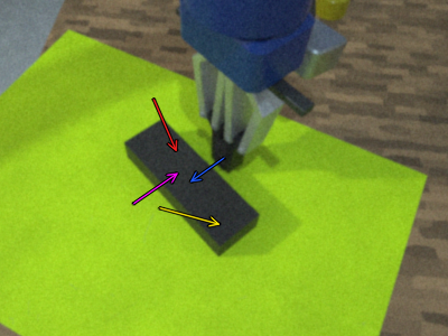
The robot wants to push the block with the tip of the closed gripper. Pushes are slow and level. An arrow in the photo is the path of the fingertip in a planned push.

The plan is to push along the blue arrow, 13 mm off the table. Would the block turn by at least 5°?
No.
